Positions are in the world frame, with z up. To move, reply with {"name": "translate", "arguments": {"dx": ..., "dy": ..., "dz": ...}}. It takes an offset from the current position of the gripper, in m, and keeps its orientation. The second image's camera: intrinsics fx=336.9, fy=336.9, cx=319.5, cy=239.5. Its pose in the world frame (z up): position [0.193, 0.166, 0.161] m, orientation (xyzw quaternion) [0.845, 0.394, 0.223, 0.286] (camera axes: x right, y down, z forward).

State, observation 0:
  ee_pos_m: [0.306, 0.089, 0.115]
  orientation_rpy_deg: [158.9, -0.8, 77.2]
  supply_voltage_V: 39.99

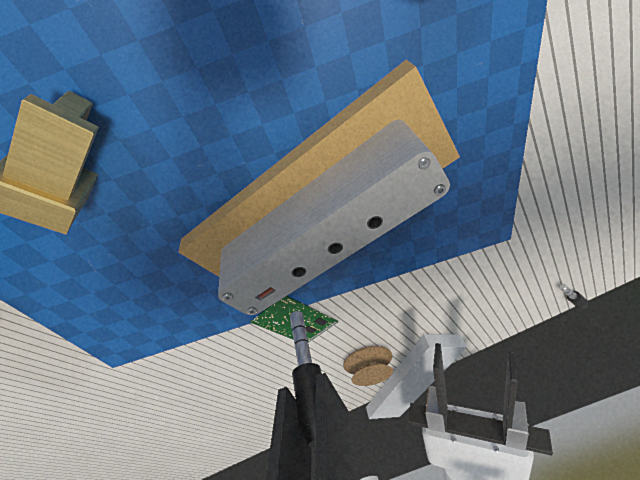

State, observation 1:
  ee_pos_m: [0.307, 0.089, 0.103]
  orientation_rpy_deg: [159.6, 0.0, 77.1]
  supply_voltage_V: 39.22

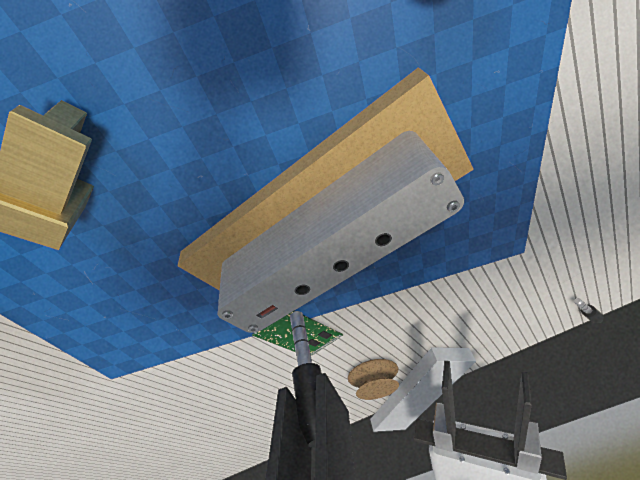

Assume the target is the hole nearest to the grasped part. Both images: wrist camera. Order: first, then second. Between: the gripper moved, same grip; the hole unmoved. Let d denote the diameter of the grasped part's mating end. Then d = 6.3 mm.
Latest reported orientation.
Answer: [159.6, 0.0, 77.1]
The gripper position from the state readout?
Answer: [0.307, 0.089, 0.103]
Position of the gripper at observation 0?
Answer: [0.306, 0.089, 0.115]
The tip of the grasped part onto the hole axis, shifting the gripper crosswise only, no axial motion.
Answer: {"name": "translate", "arguments": {"dx": 0.002, "dy": 0.004, "dz": 0.000}}
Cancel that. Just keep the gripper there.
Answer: {"name": "translate", "arguments": {"dx": 0.000, "dy": 0.000, "dz": 0.000}}
